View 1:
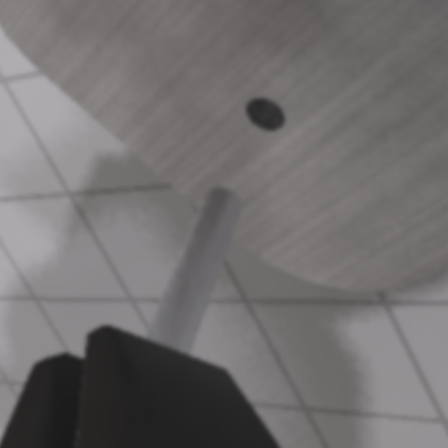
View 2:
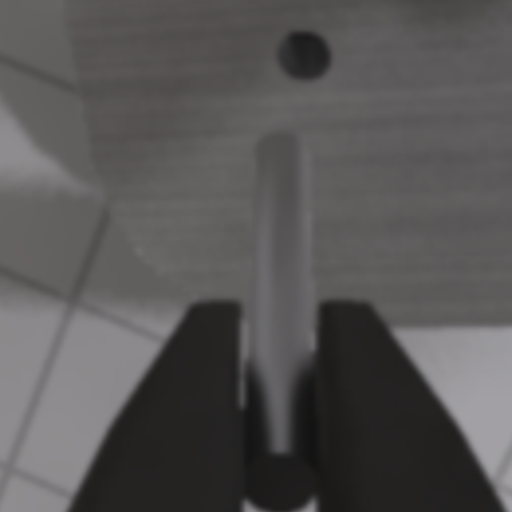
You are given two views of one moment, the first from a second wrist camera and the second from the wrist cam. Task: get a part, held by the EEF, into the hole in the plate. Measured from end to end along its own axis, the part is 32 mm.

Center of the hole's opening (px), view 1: (265, 114)
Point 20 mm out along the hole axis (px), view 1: (201, 229)

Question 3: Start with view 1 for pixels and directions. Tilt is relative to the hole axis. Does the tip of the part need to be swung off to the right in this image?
Yes.
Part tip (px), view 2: (280, 155)

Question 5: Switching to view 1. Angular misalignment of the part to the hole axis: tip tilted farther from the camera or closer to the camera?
Farther

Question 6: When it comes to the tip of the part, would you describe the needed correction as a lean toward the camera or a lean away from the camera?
Toward

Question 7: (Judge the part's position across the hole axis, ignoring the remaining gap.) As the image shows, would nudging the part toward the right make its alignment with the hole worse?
Yes

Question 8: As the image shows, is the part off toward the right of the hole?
Yes
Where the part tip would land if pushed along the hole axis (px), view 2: (304, 63)
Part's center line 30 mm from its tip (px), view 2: (279, 455)
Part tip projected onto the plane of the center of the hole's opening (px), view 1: (269, 118)

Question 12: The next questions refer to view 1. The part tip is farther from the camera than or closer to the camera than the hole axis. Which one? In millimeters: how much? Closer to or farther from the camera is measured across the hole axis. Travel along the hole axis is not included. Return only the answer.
0 mm
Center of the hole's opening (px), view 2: (304, 56)
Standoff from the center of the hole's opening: 15 mm
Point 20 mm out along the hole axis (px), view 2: (271, 181)
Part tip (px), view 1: (223, 203)
